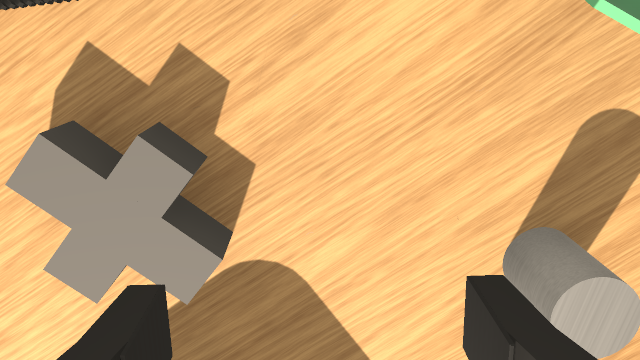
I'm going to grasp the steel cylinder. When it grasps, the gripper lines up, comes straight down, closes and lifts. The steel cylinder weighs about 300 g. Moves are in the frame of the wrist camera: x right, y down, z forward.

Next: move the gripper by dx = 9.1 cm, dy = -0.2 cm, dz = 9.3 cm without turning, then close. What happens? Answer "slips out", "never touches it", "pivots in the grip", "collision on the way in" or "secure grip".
secure grip

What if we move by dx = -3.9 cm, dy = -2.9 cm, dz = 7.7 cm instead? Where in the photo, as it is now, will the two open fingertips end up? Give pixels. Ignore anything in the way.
[120, 187] and [302, 183]
